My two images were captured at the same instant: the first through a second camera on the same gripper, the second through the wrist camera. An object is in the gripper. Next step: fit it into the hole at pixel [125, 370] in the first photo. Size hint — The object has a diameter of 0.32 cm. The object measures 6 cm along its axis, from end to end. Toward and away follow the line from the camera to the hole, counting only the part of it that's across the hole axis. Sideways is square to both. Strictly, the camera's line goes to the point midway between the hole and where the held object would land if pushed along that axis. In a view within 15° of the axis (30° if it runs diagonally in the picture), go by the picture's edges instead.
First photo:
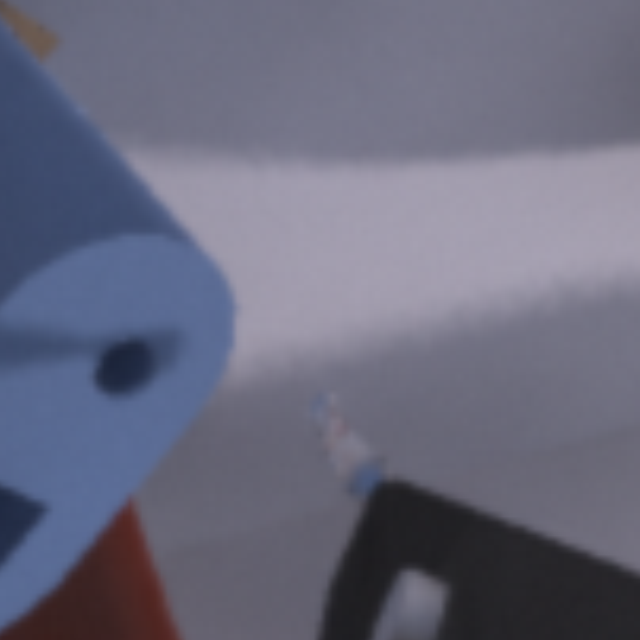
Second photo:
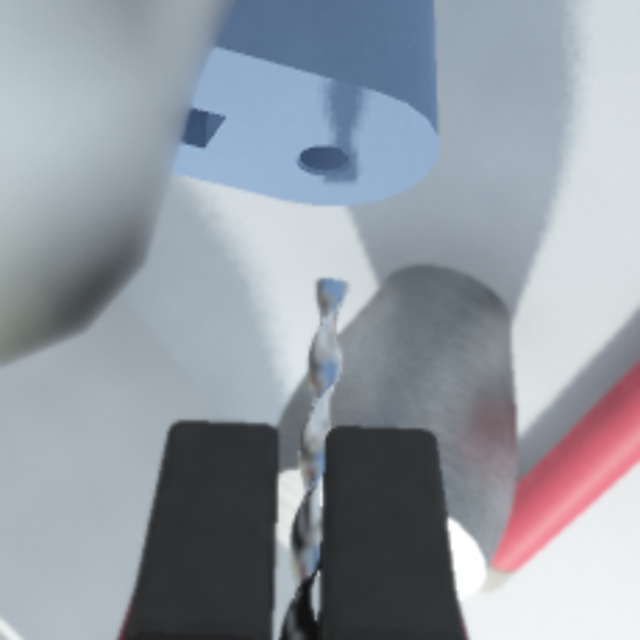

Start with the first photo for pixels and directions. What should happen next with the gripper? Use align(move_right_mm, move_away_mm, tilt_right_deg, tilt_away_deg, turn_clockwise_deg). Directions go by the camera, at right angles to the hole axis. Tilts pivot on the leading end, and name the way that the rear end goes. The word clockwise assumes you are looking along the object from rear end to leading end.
align(-8.1, -8.4, 5, 0, 0)
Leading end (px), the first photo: (320, 407)
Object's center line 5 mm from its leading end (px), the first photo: (353, 455)
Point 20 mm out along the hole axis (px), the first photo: (274, 565)
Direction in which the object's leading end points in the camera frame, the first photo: [-0.50, -0.48, 0.72]
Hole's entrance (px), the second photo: (324, 161)
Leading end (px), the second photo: (332, 282)
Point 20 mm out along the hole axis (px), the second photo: (319, 372)
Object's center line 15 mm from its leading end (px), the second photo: (318, 434)
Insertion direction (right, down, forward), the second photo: [0.03, -0.80, 0.61]
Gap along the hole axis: 0.58 cm
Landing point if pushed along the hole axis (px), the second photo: (334, 227)
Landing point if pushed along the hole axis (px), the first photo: (277, 357)
